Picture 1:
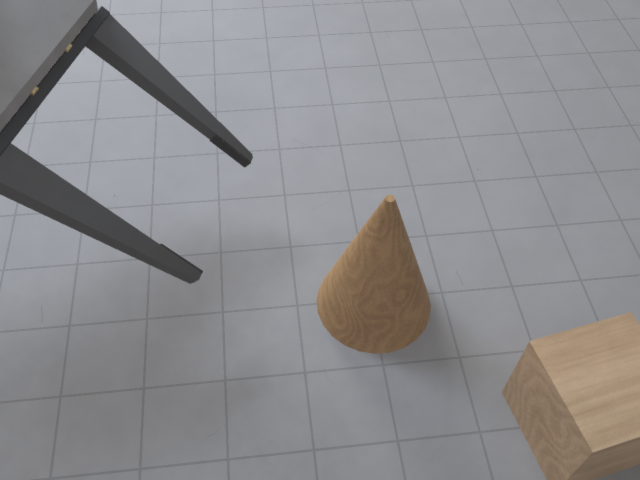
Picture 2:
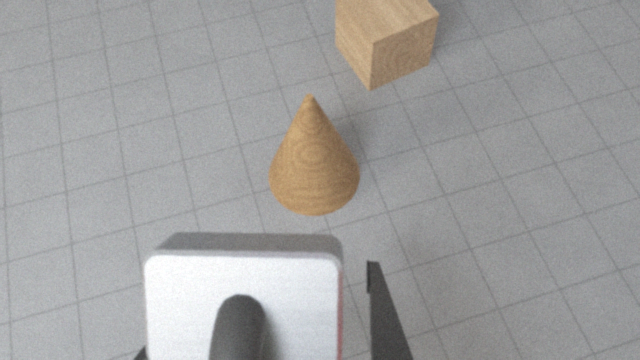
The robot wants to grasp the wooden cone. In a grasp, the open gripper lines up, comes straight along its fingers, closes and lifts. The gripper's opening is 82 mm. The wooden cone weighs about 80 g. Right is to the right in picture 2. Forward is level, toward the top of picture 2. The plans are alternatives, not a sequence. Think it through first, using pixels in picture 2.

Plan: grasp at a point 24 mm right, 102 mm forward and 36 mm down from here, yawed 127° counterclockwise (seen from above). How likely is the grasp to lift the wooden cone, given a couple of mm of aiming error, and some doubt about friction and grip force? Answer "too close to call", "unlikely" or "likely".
Open fingertips: [305, 113] and [367, 190]
Their height above the table: 17 mm
Way in: clear.
The fingers overlap it by 11 mm from their tips.
They meet a corner or a slope.
That's too steep for friction to hold.
Answer: unlikely

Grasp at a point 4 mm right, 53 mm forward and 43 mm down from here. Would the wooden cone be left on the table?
Open fingertips: [251, 210] and [366, 216]
Their height above the table: 10 mm
Way in: clear.
Between the pads: nothing. They close 5 mm short of it.
Answer: Yes.

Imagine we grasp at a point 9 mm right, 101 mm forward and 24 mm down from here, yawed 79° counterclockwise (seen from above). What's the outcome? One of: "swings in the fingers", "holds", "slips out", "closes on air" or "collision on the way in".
Open fingertips: [300, 190] and [330, 98]
Their height above the table: 29 mm
Way in: clear.
The fingers overlap it by 27 mm from their tips.
Width at the pads: 50 mm
Once gripped, the pads press on it about 20° from head-on.
Weight: about 80 g
Center of mass: [313, 156]
The pads can hold that.
Answer: holds
